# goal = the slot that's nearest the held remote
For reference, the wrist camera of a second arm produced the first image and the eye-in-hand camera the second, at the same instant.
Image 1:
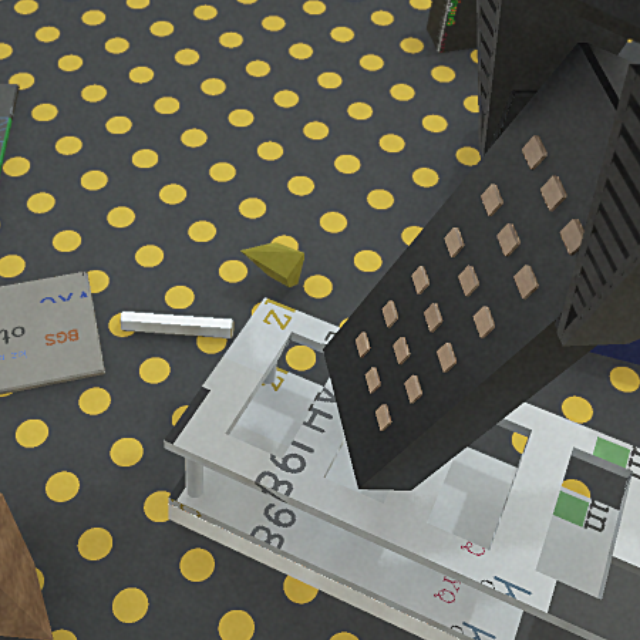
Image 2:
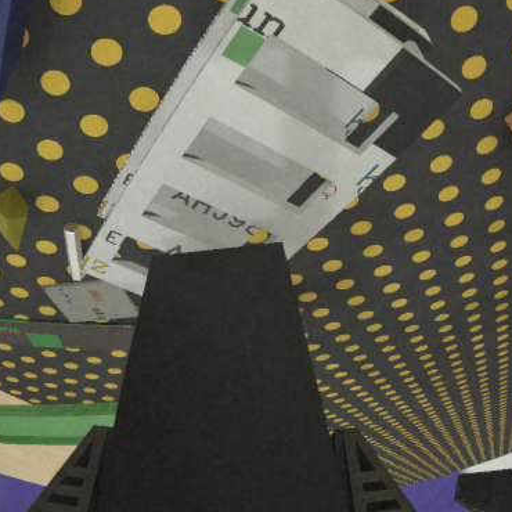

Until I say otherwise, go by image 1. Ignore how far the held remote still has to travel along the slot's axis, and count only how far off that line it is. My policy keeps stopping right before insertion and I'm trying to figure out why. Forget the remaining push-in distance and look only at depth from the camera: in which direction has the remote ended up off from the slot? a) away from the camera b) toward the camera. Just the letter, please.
b
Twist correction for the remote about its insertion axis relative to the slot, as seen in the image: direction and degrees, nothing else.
clockwise 38°
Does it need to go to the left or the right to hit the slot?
right
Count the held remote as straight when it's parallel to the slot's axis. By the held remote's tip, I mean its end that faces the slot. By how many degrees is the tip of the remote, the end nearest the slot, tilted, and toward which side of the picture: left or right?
21° to the left
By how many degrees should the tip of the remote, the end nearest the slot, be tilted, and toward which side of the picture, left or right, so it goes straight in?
21° to the right
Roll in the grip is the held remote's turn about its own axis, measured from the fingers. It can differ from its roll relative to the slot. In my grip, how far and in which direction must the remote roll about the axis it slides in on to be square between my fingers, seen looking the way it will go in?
5° clockwise
